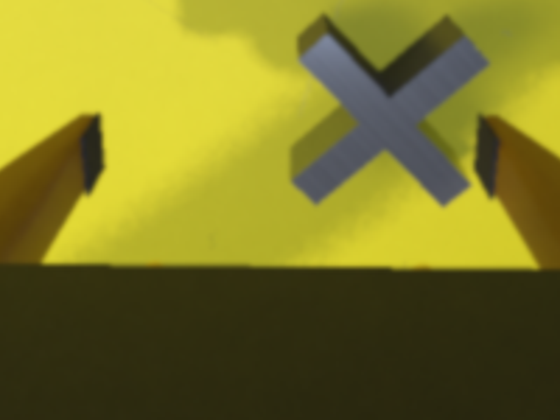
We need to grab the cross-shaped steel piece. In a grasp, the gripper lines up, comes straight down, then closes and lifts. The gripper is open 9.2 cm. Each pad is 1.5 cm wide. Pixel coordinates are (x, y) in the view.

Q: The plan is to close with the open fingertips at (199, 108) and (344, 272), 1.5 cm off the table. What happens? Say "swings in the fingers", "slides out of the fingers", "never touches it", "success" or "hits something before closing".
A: never touches it
